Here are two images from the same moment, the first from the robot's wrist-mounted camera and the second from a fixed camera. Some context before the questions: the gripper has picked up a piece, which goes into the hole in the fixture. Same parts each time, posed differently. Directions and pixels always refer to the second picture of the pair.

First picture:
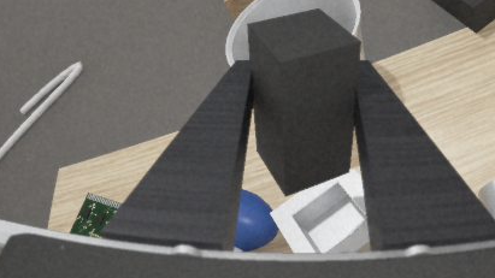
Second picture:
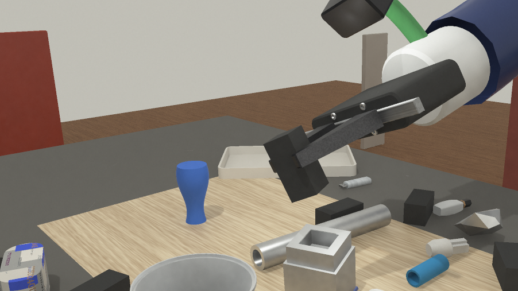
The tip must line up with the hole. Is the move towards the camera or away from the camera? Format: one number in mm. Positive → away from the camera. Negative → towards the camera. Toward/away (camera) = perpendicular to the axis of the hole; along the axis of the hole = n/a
-2

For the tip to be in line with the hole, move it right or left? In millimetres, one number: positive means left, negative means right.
-4
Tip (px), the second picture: (310, 192)
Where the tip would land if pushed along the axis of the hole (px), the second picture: (312, 237)
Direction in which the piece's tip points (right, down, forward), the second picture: [0.43, 0.89, 0.13]

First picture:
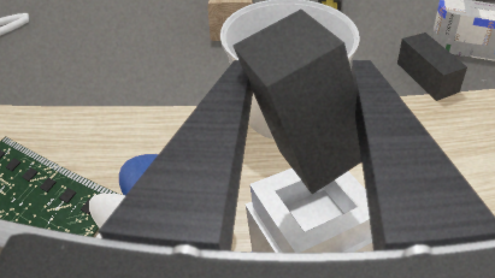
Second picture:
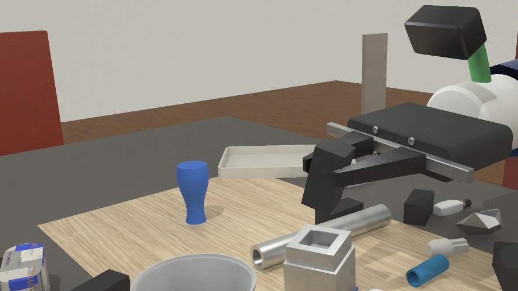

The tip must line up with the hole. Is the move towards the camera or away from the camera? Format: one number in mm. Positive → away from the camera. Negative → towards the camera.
-4

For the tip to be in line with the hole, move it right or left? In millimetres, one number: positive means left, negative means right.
2
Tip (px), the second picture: (320, 203)
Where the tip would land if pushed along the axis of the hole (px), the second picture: (322, 236)
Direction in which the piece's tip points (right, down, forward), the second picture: [-0.19, 0.87, 0.46]
